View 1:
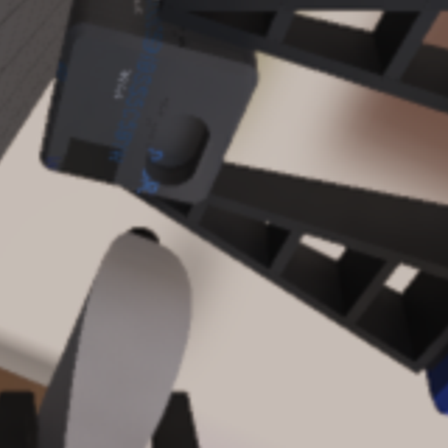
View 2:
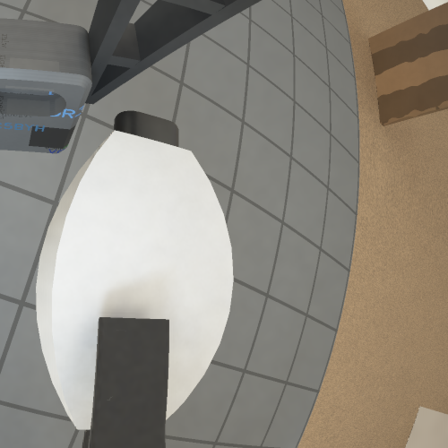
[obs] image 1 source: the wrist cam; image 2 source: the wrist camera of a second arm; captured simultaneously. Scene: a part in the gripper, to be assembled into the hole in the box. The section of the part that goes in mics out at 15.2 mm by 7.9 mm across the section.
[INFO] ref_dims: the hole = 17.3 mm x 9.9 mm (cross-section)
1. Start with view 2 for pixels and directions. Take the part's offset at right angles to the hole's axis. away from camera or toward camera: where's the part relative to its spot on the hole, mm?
away from camera, 7.3 mm
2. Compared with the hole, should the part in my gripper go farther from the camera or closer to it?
It should go closer to the camera.
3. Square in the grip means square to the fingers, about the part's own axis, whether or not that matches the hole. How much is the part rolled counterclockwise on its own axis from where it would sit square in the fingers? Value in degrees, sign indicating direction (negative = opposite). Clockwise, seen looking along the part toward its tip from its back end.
-18
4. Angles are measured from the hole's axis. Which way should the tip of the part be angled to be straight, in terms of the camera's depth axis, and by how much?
Away from the camera, 6°
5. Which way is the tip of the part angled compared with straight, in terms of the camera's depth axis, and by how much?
Toward the camera, 6°
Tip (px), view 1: (136,252)
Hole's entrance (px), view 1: (176,151)
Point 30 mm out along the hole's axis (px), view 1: (174,269)
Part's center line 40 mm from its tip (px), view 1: (101,395)
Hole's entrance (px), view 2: (25,102)
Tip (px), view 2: (147,122)
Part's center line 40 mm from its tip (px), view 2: (132,304)
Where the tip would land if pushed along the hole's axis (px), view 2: (146,118)
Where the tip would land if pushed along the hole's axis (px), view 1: (136,249)
